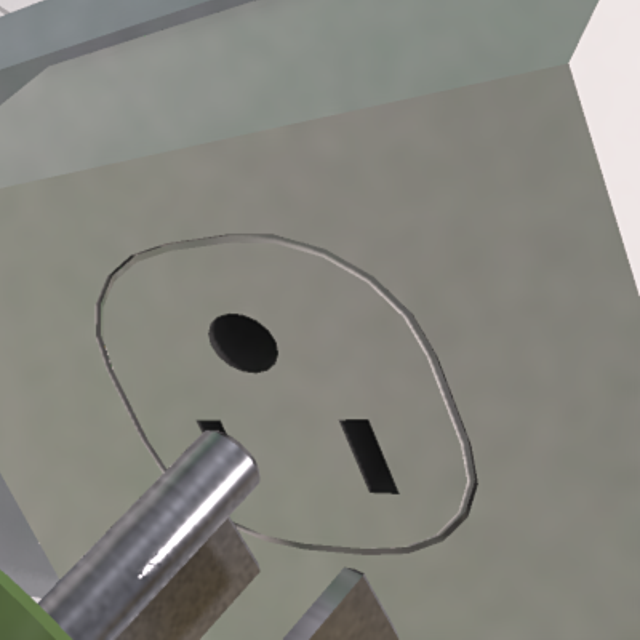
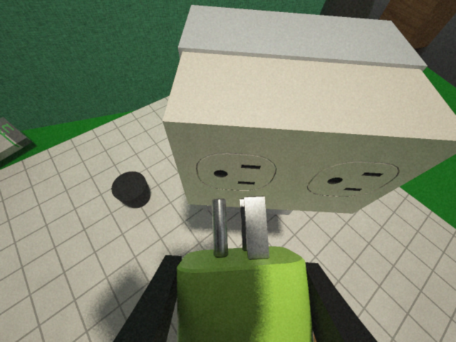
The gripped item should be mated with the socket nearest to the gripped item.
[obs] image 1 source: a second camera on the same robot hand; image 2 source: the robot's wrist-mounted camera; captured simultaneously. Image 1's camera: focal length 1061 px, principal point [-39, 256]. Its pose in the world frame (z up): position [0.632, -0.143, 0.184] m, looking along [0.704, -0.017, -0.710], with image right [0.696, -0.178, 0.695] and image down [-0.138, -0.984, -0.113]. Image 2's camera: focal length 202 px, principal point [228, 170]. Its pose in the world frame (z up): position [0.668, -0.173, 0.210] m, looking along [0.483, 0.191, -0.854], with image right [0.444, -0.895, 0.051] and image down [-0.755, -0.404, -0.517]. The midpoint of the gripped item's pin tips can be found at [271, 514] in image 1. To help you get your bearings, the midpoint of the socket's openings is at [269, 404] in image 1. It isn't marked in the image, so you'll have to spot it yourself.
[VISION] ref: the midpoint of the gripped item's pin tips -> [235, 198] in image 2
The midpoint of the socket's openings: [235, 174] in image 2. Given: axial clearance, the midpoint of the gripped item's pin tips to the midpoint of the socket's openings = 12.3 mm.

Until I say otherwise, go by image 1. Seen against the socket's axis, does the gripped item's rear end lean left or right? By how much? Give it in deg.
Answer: Left, 11°
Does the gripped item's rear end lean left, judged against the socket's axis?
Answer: Yes
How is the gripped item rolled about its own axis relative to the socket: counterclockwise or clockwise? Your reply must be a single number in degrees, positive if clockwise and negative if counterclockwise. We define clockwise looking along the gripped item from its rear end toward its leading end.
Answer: 0
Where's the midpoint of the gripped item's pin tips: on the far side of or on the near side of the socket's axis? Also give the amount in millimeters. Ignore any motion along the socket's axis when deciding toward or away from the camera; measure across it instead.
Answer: Near side, 4 mm
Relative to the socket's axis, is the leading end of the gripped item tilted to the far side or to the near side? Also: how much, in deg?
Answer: Near side, 18°
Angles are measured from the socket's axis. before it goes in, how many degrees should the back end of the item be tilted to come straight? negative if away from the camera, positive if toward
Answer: +18°
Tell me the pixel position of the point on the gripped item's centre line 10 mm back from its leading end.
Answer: [175, 621]
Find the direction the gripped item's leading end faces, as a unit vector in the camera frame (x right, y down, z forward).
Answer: [0.72, -0.62, 0.31]
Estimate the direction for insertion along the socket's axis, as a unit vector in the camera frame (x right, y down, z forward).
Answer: [0.56, -0.53, 0.64]
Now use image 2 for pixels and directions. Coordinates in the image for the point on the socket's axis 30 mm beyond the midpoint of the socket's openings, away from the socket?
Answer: [233, 255]
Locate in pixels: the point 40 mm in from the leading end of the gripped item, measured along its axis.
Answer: [243, 329]
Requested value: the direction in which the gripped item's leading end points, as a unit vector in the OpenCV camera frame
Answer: [-0.05, -0.98, 0.18]
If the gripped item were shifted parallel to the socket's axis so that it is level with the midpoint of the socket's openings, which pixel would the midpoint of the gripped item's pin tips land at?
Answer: [236, 167]
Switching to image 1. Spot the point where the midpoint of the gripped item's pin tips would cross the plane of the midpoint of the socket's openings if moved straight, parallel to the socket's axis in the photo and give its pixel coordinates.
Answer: [333, 403]
